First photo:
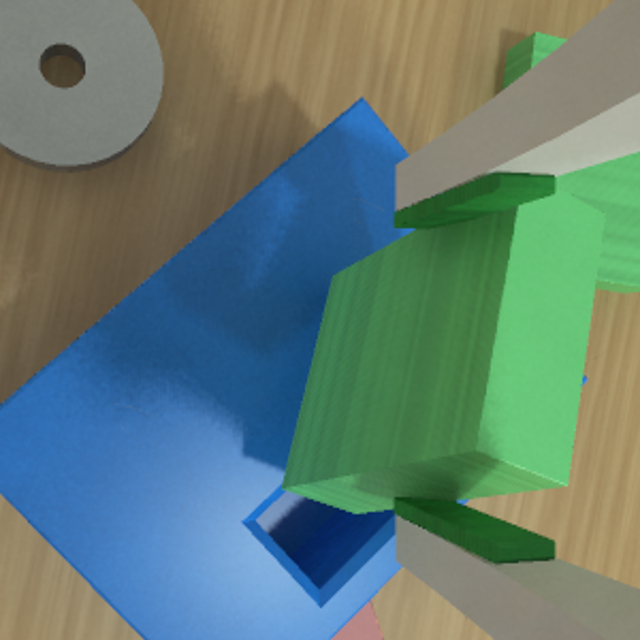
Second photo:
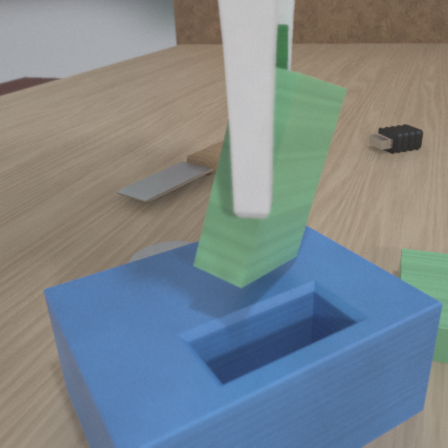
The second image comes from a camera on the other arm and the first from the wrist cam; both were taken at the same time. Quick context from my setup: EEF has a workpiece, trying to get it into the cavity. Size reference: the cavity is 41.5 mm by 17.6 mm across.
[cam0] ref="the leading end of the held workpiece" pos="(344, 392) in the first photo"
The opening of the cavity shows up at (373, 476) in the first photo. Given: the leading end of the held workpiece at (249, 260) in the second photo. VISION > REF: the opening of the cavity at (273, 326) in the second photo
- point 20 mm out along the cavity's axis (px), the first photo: (411, 491)
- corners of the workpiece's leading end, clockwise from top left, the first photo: (332, 275), (400, 306), (356, 514), (280, 489)
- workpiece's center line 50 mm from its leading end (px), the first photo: (536, 325)
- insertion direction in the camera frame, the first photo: [-0.29, 0.00, 0.96]
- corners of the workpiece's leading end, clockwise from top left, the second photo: (193, 266), (256, 239), (296, 256), (241, 288)
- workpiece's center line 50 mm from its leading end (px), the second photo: (298, 82)
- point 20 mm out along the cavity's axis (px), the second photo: (274, 259)
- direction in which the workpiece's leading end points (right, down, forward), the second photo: [-0.23, 0.93, 0.27]
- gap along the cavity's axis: 9.7 mm
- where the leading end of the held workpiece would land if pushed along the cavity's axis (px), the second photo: (250, 289)
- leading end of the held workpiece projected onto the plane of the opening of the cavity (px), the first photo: (329, 389)
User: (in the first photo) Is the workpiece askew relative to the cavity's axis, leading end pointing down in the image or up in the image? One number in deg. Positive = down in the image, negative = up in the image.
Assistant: +16
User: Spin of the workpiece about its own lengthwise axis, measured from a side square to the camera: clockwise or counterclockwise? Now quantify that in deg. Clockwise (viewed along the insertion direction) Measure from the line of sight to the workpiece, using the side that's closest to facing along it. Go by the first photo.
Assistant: clockwise, 36 degrees
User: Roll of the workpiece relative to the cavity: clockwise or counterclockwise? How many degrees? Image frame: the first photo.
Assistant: counterclockwise, 29 degrees
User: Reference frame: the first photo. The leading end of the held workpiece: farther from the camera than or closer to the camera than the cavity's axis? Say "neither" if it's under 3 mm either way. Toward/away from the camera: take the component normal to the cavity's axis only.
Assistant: closer
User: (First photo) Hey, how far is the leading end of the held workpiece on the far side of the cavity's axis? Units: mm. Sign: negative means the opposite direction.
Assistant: -12.7
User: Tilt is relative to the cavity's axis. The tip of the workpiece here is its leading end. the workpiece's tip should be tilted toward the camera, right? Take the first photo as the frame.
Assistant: no
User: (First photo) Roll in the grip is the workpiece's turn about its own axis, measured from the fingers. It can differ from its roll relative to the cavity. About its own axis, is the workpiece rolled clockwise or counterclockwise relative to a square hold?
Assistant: clockwise
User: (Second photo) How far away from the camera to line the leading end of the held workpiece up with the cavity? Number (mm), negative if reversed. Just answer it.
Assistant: -16.7
